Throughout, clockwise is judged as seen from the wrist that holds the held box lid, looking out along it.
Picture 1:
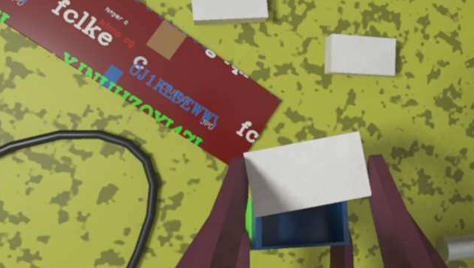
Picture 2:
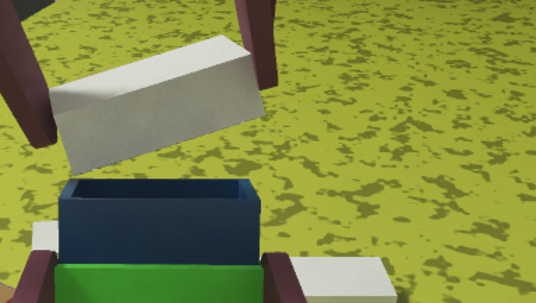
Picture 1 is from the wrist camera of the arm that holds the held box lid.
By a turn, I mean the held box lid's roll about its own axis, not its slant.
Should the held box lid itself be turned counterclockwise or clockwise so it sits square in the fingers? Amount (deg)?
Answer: Clockwise, 9.5°
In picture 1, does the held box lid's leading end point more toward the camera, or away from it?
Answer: Away
